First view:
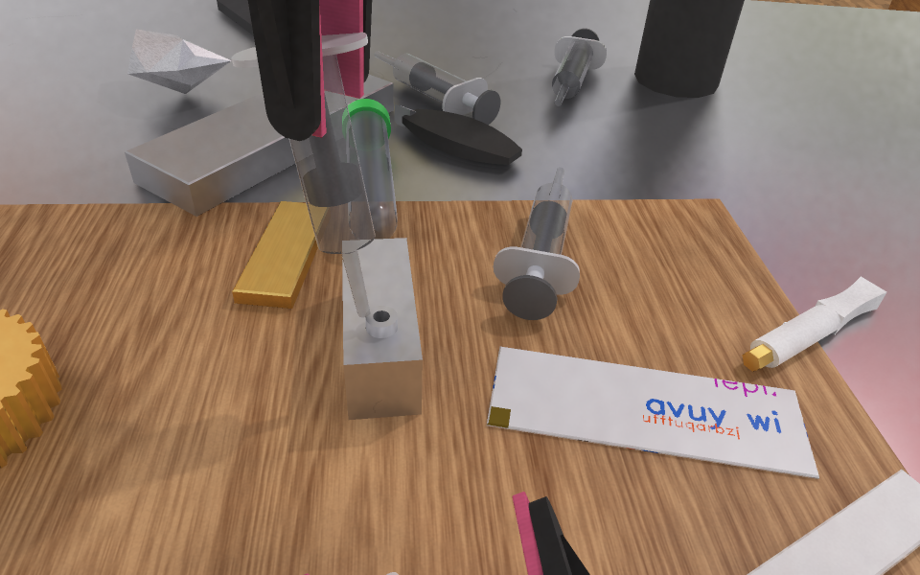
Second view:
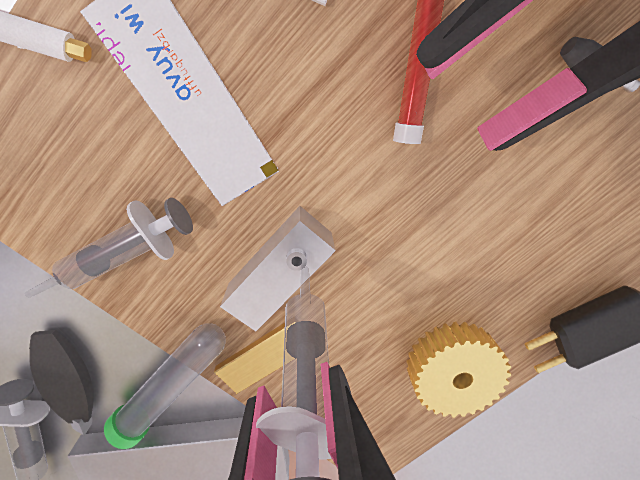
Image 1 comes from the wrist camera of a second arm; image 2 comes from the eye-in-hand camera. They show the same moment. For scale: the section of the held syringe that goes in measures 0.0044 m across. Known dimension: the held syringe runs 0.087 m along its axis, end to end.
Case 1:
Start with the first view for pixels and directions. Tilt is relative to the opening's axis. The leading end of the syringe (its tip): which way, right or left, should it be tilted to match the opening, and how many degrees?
Left, 9°
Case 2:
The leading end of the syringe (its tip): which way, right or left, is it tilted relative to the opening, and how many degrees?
Right, 9°
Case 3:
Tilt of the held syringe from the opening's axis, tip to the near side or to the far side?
near side
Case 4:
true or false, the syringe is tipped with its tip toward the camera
true
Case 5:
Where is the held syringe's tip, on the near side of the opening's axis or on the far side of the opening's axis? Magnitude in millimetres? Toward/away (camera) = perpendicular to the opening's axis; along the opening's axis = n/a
0 mm
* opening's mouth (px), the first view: (381,316)
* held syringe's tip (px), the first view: (364,314)
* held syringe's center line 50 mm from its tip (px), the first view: (322,140)
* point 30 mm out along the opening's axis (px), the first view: (378,228)
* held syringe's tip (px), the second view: (304,269)
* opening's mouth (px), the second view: (296,261)
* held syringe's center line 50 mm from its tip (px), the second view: (306,368)
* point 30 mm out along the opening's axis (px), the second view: (296,297)
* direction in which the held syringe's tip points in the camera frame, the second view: [-0.04, -0.58, 0.81]
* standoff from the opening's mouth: 1 mm
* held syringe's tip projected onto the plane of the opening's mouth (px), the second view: (304,267)
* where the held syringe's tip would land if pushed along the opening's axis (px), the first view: (364,317)
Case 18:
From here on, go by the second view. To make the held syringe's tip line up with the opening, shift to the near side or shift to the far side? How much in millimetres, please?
near side, 3 mm
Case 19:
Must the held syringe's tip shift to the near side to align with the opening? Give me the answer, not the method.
yes
